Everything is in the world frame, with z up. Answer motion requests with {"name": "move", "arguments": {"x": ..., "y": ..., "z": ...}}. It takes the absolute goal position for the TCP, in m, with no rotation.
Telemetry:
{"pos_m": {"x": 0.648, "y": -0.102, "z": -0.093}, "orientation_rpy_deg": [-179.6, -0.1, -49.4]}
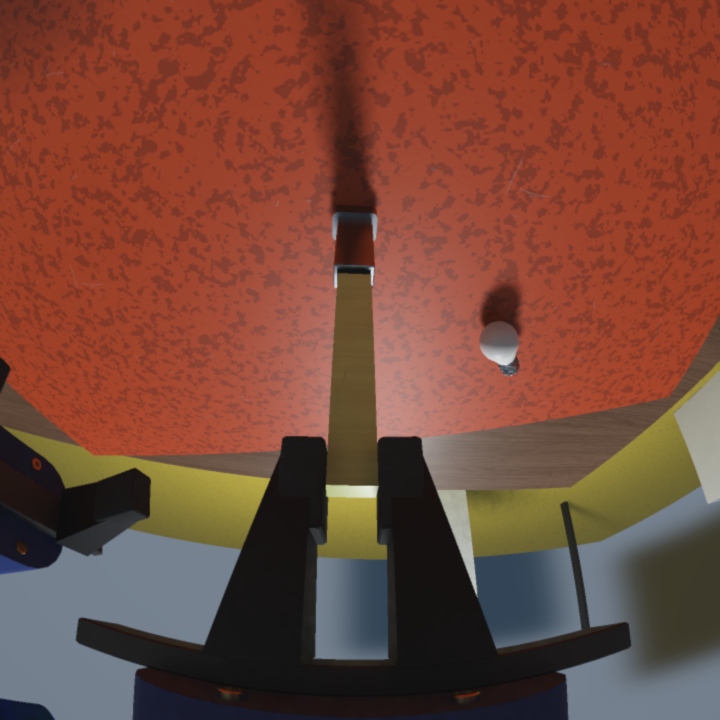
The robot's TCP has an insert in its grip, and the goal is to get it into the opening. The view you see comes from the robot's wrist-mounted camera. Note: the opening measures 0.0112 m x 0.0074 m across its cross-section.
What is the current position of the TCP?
{"x": 0.648, "y": -0.102, "z": -0.093}
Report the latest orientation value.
[-179.6, -0.1, -49.4]
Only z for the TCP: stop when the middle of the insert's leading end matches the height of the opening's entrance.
{"name": "move", "arguments": {"x": 0.648, "y": -0.102, "z": -0.095}}
